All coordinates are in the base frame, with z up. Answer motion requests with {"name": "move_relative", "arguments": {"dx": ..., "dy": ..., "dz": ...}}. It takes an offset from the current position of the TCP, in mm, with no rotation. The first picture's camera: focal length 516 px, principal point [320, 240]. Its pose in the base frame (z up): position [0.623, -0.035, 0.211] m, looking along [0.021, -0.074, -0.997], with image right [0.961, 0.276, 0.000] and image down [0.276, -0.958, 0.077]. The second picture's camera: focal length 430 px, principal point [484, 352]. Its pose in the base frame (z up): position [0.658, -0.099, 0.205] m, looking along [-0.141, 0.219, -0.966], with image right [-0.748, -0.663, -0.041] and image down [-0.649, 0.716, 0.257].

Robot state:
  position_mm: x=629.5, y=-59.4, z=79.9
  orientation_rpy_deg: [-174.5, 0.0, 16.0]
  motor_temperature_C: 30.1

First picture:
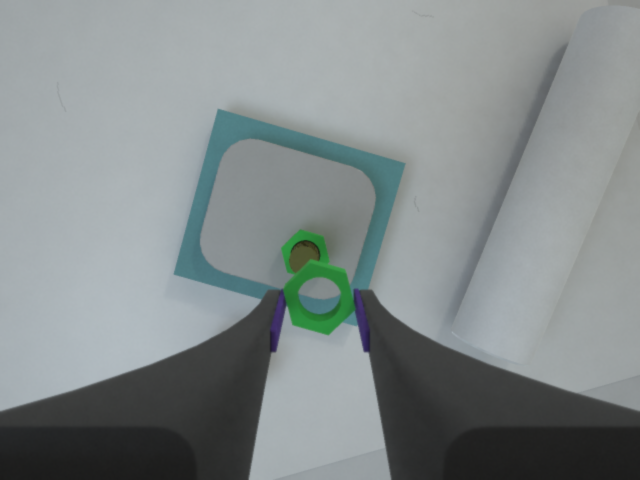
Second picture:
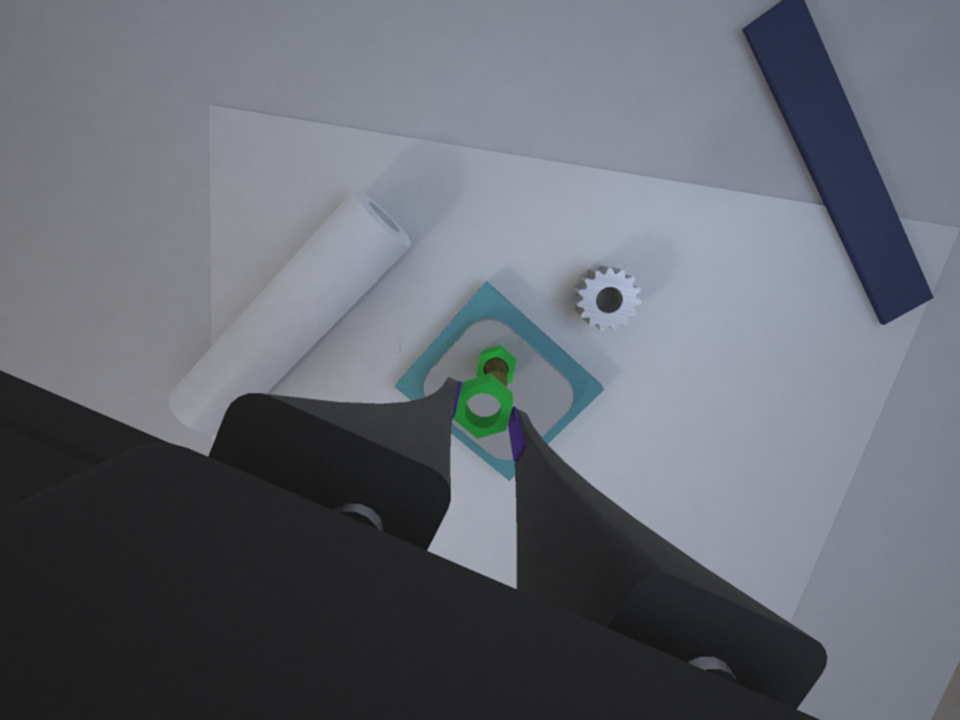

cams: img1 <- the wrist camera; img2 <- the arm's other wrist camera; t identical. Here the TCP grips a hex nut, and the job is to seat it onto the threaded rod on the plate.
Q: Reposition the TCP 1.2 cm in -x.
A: {"name": "move_relative", "arguments": {"dx": -12.0, "dy": 0.0, "dz": 0.0}}
